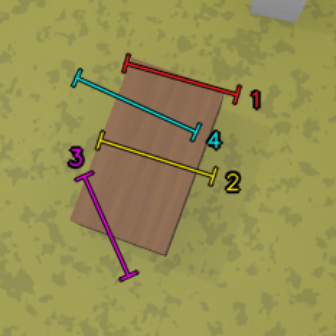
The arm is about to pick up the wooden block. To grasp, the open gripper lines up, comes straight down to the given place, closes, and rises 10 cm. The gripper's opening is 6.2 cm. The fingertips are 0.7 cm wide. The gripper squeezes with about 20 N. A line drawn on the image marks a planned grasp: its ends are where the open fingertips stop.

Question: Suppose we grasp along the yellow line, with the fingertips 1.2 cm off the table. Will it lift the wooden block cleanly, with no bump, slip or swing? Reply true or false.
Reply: true
